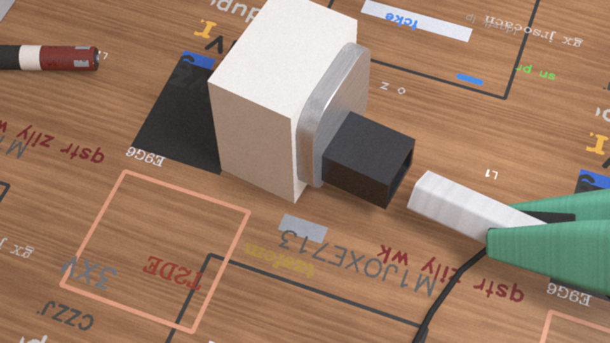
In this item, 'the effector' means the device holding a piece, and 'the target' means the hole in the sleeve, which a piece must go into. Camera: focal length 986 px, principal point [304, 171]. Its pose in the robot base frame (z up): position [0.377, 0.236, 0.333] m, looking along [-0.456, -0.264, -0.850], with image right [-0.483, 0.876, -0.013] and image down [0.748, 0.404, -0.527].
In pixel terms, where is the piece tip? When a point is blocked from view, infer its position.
[417, 189]

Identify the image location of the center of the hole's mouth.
[400, 174]

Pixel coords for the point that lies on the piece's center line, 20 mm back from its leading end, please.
[466, 211]

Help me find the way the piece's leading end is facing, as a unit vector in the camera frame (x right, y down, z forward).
[-0.87, -0.41, 0.26]

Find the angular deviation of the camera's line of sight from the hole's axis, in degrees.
80

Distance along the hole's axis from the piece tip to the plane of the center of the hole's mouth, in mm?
7 mm

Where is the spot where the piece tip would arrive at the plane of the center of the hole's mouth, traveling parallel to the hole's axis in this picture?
[399, 181]

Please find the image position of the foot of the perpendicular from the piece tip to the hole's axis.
[418, 182]

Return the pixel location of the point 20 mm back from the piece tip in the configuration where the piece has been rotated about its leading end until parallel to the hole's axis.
[466, 211]

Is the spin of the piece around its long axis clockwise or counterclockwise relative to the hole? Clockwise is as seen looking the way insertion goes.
Clockwise

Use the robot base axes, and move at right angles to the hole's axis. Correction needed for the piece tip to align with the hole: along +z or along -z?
+z

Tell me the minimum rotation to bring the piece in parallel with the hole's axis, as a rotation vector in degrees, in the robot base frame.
[0, 0, 0]

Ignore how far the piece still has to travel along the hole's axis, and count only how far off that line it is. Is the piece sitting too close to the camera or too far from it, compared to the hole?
Too far

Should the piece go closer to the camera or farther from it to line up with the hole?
Closer

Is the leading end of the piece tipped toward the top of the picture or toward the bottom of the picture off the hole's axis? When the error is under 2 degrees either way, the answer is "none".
none

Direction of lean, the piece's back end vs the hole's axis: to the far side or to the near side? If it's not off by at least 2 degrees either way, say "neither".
neither

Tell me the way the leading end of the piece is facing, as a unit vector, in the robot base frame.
[0.00, -1.00, 0.00]

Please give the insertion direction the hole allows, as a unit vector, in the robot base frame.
[0.00, -1.00, 0.00]
